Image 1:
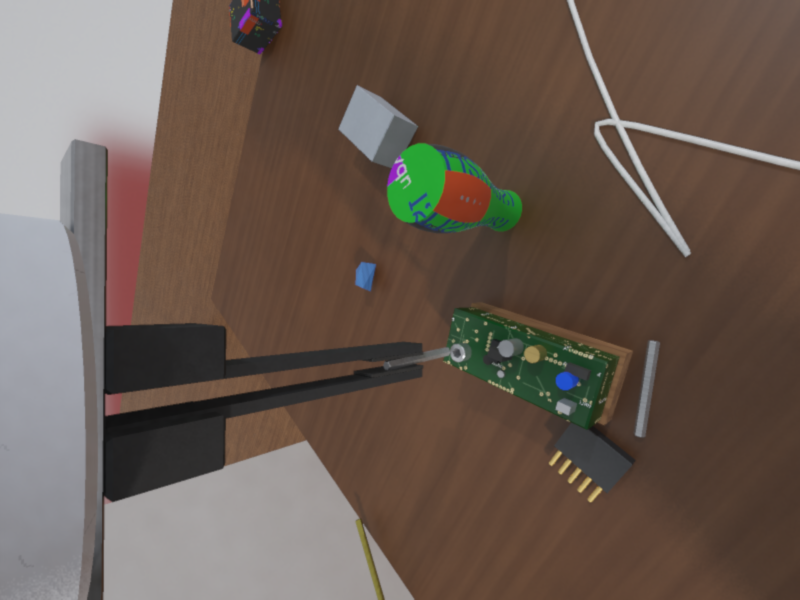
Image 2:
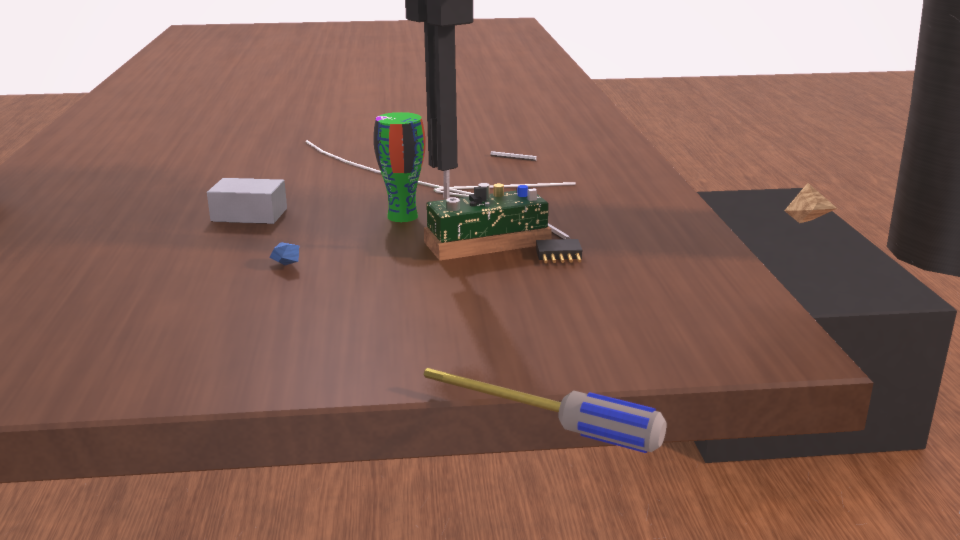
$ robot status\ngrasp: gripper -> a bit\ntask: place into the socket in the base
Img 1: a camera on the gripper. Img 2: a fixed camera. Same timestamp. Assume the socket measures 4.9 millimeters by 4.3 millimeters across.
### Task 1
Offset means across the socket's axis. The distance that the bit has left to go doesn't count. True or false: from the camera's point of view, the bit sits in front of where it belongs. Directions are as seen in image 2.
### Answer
True
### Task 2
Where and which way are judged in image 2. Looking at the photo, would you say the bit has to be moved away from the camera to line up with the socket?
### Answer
Yes
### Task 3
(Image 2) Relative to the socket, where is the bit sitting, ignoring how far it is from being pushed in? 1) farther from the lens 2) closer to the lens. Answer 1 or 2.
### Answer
2
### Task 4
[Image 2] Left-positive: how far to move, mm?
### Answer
-3.8 mm
